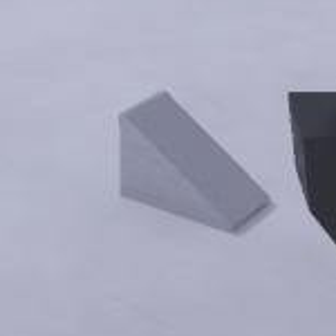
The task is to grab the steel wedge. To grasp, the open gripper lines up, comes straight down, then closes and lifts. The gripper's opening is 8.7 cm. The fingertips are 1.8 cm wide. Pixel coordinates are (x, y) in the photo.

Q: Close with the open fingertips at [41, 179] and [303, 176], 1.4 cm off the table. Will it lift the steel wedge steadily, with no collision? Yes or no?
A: No
